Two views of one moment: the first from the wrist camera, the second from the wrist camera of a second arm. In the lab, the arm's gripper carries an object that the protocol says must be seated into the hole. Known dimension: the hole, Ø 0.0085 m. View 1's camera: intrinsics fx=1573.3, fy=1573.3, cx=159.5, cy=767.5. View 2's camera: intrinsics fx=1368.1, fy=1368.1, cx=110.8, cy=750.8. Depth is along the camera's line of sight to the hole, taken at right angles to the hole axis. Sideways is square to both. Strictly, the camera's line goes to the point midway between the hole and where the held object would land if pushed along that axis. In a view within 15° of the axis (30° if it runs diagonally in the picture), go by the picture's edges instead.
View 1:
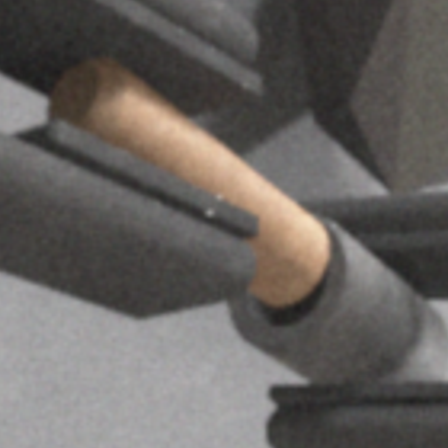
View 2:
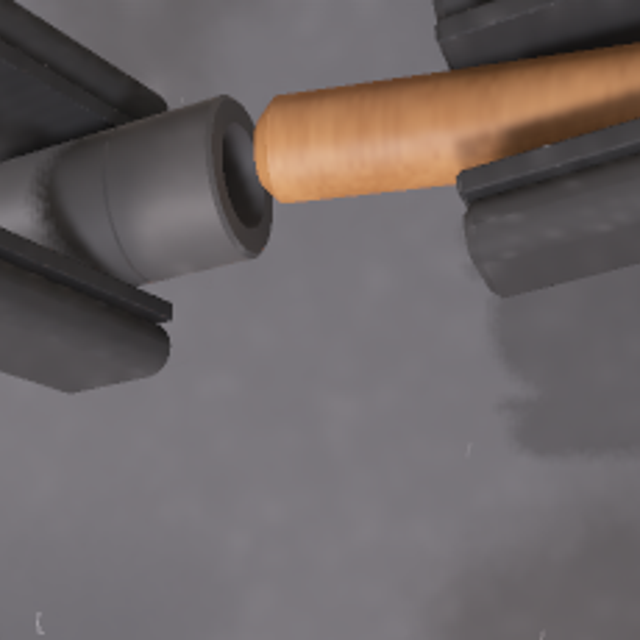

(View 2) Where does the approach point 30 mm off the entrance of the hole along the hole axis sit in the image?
(623, 74)

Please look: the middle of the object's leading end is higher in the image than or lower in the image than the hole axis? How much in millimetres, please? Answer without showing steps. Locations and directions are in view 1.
higher, 1.5 mm

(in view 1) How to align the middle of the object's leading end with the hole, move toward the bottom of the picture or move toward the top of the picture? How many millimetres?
down, 1.5 mm

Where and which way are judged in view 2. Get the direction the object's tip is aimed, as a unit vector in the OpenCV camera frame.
[-0.92, -0.05, 0.39]

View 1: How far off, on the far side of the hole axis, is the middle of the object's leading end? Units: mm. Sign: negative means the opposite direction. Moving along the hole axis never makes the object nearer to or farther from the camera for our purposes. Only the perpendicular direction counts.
-2.4

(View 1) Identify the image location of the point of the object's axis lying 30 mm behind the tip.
(75, 101)

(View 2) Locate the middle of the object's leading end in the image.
(263, 152)

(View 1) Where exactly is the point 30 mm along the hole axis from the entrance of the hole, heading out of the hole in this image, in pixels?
(101, 146)

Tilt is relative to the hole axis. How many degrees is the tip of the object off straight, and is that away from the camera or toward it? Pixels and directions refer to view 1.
8.5°, toward the camera

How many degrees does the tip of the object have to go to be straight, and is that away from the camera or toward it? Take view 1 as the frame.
8.5°, away from the camera

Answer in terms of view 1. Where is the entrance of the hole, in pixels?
(286, 281)

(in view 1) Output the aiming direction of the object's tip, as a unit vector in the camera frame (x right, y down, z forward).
[0.62, 0.17, 0.76]

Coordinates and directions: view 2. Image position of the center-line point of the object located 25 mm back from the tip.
(592, 110)

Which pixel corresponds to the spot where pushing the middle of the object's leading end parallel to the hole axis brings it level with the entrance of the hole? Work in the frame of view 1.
(314, 280)

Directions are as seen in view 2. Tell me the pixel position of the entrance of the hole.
(243, 176)

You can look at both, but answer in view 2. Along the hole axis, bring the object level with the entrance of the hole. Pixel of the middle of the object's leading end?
(228, 162)

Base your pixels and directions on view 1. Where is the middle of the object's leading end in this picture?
(299, 268)

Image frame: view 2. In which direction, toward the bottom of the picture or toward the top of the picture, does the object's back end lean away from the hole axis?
down
